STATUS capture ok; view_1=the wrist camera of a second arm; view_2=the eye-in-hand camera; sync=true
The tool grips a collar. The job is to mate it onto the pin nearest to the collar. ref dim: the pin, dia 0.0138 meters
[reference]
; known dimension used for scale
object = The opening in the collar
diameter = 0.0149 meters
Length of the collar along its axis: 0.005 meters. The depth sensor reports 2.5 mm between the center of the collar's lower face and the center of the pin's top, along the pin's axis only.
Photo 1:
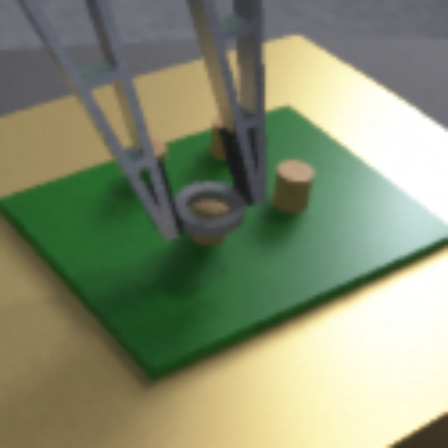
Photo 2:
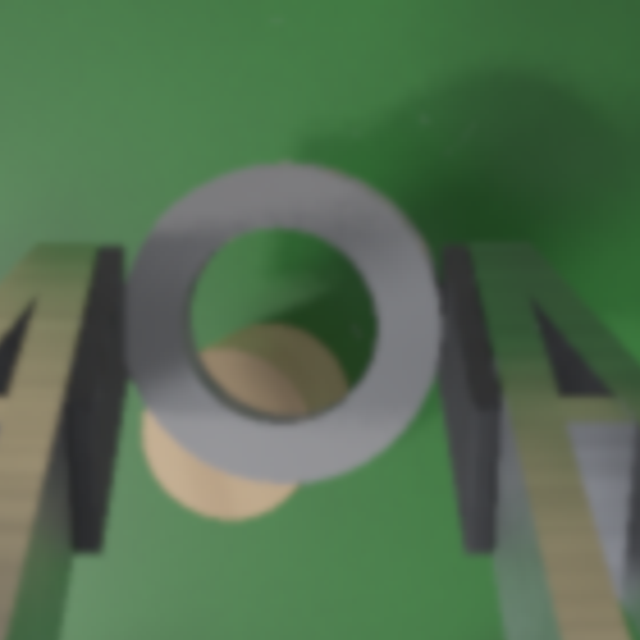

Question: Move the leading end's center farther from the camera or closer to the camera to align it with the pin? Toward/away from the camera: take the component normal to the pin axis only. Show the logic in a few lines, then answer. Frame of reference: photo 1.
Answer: Photo 1: leading end at [209, 214], pin at [211, 200]
Photo 2: leading end at [287, 318], pin at [225, 434]
Let g be the gap along the axis, d the offset away from photo 1's camera, and s the offset to the right in photo 1
s ≈ -0.2 mm
In photo 1 it looks -4.6 mm out along the axis: 0.81 g + 0.59 d = -4.6
In photo 2 it looks -9.0 mm out along the axis: 0.33 g + 0.86 d + 0.39 s = -9.0
Solving: g = 2.6 mm, d = -11.4 mm
So: Farther
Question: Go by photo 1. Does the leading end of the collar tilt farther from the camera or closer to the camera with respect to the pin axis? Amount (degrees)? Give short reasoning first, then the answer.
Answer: If it were straight, the collar would be seen about 53° from end-on
It's seen about 50° from end-on
Its back end leans 53 - 50 = 3° closer to the camera, so its leading end points farther from the camera
So: Farther, 3°
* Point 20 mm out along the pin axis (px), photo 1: [217, 153]
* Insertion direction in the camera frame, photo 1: [-0.03, 0.69, 0.72]
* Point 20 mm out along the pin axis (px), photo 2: [149, 488]
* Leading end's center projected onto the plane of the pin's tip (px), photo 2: [295, 314]
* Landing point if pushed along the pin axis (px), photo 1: [208, 220]
